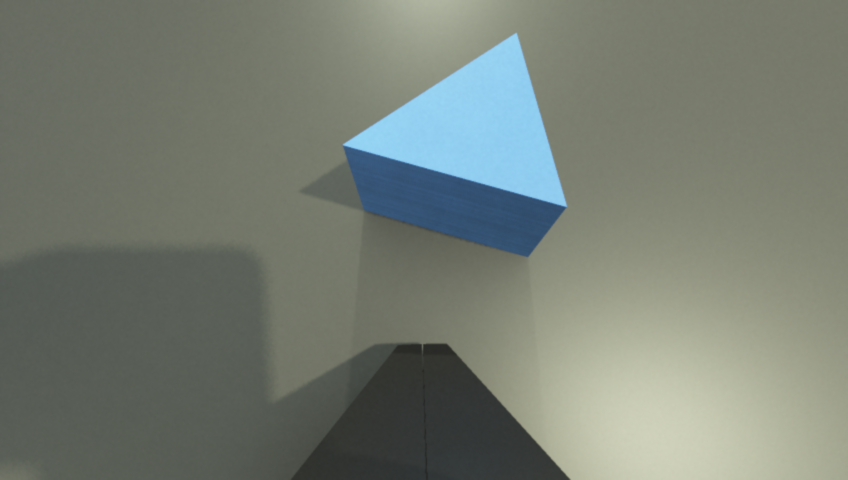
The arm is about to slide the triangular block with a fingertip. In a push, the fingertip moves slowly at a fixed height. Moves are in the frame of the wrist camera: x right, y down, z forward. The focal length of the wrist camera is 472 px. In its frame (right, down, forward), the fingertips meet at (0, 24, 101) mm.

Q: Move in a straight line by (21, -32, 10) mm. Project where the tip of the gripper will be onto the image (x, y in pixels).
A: (512, 203)

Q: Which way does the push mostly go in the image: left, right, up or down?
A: up

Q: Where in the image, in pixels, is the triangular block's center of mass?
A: (467, 164)

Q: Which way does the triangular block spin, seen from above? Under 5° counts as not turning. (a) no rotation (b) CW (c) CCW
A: c
